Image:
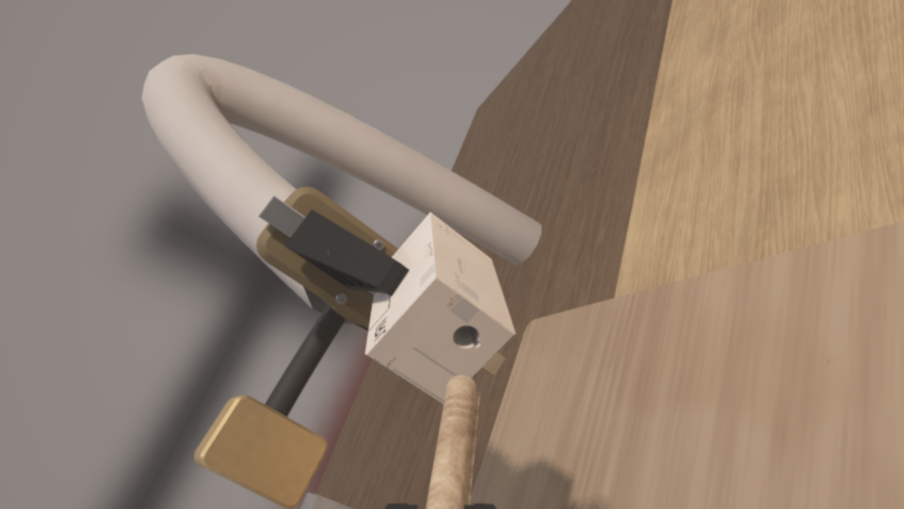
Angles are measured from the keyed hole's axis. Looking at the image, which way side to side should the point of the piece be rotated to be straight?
Left
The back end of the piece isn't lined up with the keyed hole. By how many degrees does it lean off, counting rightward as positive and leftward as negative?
-11°
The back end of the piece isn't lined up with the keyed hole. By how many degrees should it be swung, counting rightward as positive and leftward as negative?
+11°
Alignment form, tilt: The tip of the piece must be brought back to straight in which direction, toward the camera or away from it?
The tip must be brought back 5° away from the camera.
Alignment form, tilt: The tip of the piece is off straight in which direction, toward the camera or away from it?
The tip is off straight by 5° toward the camera.
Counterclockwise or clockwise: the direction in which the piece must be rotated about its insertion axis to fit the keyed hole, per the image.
clockwise
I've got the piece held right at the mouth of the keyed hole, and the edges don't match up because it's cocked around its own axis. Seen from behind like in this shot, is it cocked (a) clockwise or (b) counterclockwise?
b
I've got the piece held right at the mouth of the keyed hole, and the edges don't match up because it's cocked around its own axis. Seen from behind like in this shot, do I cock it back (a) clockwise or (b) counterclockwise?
a
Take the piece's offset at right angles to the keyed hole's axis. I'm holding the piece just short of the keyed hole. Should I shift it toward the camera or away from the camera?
I should shift it toward the camera.
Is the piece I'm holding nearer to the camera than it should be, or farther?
It's farther than it should be.
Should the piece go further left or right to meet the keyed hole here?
right
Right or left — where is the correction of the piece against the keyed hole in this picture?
Right
